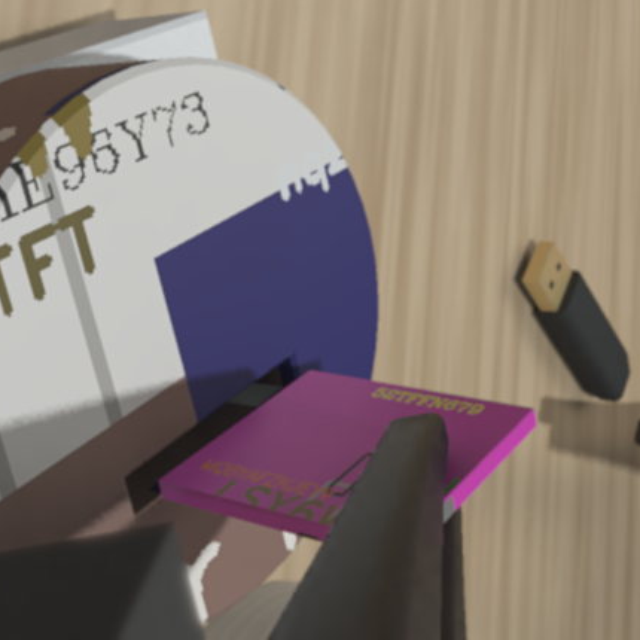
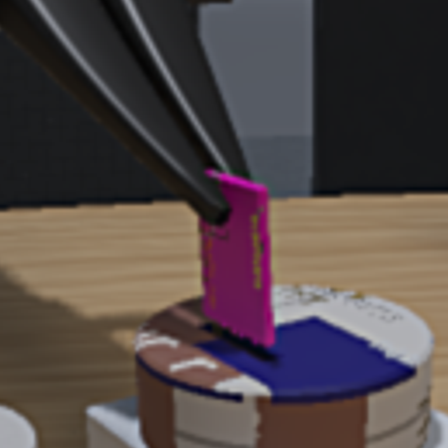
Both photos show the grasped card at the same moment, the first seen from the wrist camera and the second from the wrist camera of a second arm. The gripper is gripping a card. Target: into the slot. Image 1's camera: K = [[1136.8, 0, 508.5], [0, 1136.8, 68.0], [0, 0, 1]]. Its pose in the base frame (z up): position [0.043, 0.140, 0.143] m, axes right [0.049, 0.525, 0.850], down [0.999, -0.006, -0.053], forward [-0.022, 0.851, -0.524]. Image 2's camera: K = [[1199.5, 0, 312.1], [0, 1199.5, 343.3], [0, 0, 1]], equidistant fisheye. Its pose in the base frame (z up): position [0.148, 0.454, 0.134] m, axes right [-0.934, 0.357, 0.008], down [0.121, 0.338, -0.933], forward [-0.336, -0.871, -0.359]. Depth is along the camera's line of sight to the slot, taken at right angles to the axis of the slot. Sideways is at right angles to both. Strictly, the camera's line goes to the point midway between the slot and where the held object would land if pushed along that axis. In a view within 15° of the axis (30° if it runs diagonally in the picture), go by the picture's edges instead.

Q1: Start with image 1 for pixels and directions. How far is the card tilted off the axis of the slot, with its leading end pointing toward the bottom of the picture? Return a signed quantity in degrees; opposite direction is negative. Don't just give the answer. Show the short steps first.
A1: Leading end at [240, 429]
30 mm back along its center line: [459, 476]
If it were straight, that would be at [461, 463]
The difference has a component of 13.1 px toward the bottom of the picture
At about 10.75 px/mm, that's 13.1 / 10.75 = 1.2 mm
Its back end leans asin(1.2 / 30) = 2° that way, so its leading end points toward the top of the picture
So: -2

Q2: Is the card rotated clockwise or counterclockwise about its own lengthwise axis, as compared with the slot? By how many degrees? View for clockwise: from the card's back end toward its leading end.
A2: 1° clockwise

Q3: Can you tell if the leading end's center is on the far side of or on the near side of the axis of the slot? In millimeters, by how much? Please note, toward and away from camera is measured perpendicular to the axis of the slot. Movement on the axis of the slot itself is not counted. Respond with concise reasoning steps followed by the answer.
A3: Image 1: leading end at [240, 429], slot at [221, 429]
Image 2: leading end at [238, 329], slot at [236, 339]
Let g be the gap along the axis, d the offset away from image 1's camera, and s the offset downward in image 1
s ≈ -0.4 mm
In image 1 it looks 2.1 mm out along the axis: 0.71 g + 0.7 d = 2.1
In image 2 it looks 2.0 mm out along the axis: 0.93 g - 0.35 d + 0.03 s = 2.0
Solving: g = 2.4 mm, d = 0.6 mm
So: 0.6 mm to the far side

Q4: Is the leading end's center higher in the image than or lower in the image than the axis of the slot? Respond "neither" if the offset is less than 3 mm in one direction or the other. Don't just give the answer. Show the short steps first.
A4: Leading end at [240, 429], slot at [221, 429]
Gap along the axis ≈ 2.4 mm
Pushed straight in, it lands at [225, 426]
Its miss has a component of 3.5 px toward the top of the picture
Scale that way ≈ 9.35 px/mm
Offset = 3.5 / 9.35 = 0.4 mm
So: neither

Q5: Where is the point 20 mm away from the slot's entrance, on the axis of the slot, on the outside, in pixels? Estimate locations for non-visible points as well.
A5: [359, 451]

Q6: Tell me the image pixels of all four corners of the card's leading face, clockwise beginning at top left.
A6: [157, 480], [309, 369], [312, 385], [161, 498]

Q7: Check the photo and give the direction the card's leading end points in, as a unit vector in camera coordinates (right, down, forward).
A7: [-0.84, 0.01, 0.53]

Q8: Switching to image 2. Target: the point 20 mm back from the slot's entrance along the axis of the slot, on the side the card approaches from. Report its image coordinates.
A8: [235, 246]

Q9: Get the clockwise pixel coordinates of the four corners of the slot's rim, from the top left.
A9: [195, 323], [212, 319], [281, 356], [263, 361]

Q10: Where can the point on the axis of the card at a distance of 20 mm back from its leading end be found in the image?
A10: [233, 236]

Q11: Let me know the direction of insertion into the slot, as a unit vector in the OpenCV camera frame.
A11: [-0.01, 0.93, 0.36]

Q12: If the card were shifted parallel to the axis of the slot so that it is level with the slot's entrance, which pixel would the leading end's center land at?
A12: [238, 340]
